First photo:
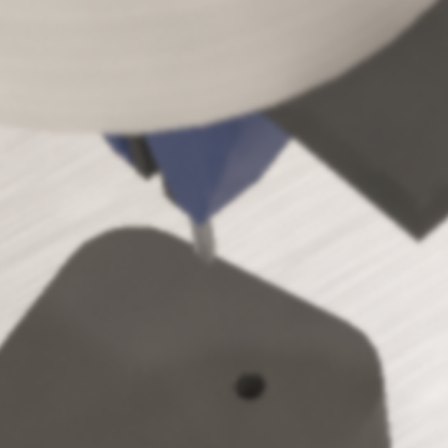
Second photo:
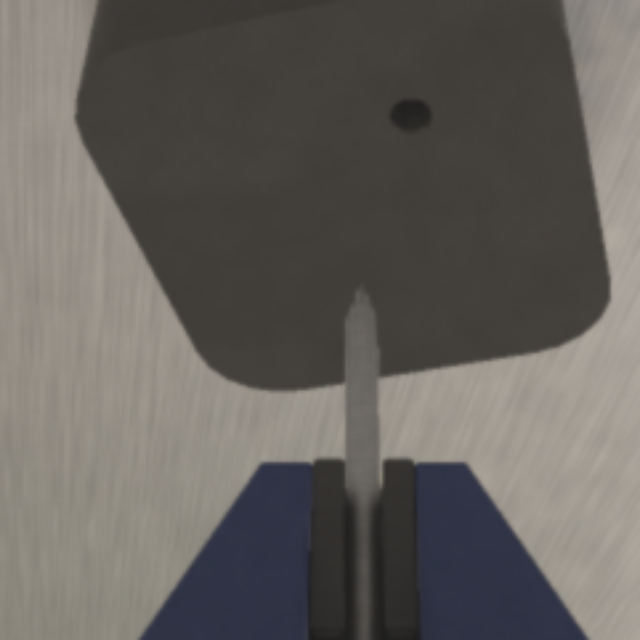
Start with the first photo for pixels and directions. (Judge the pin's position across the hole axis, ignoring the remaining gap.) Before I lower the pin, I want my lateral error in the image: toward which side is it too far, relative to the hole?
The left.

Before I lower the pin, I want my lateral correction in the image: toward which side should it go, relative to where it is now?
The right.

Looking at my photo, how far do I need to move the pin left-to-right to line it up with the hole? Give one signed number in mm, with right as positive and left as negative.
+1.2 mm

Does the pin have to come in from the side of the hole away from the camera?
Yes
